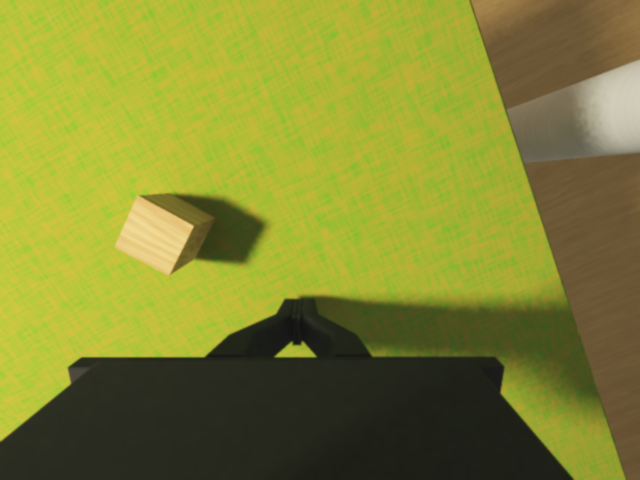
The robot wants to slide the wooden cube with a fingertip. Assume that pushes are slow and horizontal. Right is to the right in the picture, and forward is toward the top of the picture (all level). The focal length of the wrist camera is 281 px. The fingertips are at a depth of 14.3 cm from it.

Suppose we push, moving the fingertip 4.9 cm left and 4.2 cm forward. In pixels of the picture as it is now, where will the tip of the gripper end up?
[194, 230]

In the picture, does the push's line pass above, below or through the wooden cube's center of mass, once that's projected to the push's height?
Above it

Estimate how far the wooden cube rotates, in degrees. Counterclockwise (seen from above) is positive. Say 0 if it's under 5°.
25
